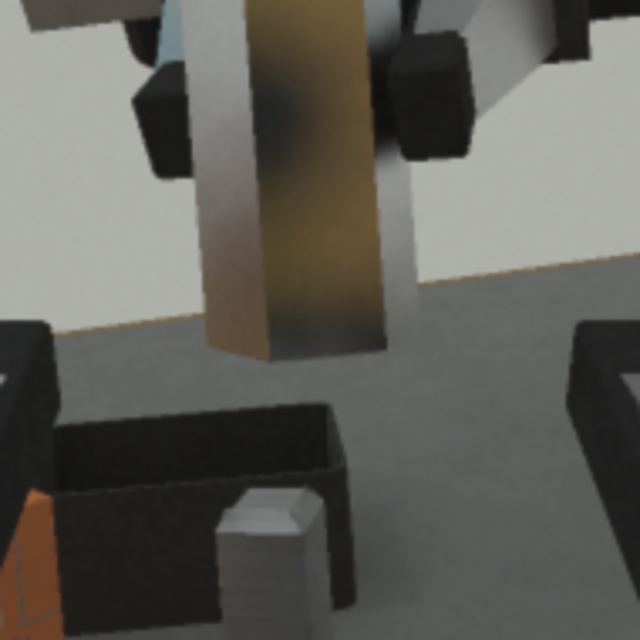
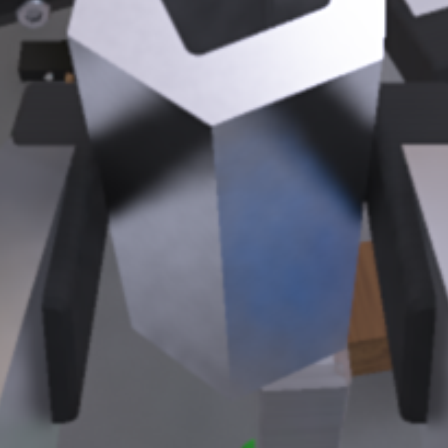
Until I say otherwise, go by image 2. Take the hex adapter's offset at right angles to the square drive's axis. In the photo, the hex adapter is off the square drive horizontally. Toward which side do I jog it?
The right side
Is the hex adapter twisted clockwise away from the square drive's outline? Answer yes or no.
No
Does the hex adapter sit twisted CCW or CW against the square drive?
It sits twisted 21° CCW.
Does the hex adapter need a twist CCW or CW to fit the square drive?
It needs a 21° twist CW.
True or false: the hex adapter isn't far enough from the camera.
True
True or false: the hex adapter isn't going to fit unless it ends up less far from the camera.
False
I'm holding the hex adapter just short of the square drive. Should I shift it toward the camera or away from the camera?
I should shift it away from the camera.
